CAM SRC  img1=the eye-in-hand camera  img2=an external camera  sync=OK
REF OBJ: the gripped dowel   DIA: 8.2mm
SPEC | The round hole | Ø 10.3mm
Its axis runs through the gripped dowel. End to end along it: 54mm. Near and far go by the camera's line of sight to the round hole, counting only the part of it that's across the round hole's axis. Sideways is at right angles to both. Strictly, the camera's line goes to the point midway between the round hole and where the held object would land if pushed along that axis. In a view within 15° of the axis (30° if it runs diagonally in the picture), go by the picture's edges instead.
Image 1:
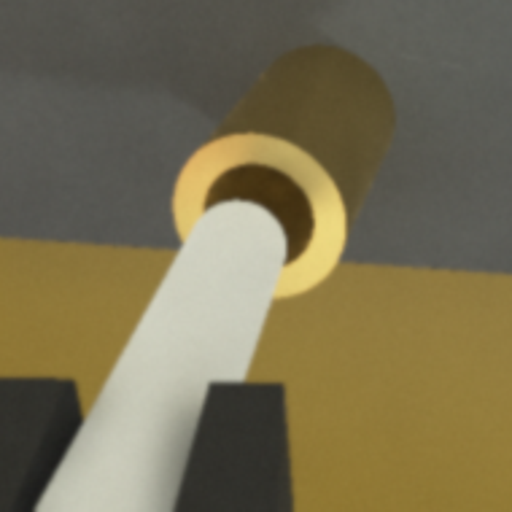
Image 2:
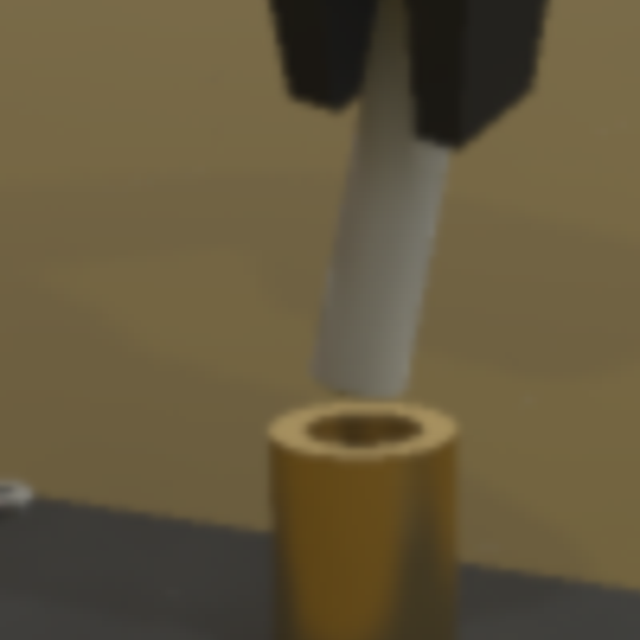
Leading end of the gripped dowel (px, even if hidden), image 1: (238, 244)
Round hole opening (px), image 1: (258, 217)
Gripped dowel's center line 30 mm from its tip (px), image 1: (128, 492)
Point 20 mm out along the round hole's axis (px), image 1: (162, 368)
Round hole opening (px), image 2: (363, 429)
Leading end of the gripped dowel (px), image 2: (355, 387)
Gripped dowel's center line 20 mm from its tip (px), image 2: (398, 162)
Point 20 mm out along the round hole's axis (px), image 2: (361, 202)
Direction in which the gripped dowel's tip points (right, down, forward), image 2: [-0.19, 0.96, 0.18]
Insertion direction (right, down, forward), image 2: [-0.01, 0.98, 0.21]
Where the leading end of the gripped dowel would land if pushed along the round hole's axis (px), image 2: (356, 430)
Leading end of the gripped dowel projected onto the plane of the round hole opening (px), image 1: (254, 221)

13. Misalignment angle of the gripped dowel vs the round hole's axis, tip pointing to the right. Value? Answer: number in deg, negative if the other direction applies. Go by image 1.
-4

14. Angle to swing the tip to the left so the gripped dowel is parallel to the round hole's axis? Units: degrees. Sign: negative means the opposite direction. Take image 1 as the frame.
-4

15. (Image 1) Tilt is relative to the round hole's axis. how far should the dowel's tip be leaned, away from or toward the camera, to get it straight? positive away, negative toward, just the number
-10°

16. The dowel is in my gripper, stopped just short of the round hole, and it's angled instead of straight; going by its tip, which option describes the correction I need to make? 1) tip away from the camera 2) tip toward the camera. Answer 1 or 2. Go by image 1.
2

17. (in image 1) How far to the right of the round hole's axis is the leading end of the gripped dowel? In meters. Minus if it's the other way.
-0.0001

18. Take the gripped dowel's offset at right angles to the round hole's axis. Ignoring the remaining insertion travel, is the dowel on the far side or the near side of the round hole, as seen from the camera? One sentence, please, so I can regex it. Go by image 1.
It is on the far side.

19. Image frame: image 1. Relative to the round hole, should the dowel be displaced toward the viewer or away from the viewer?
Toward the viewer
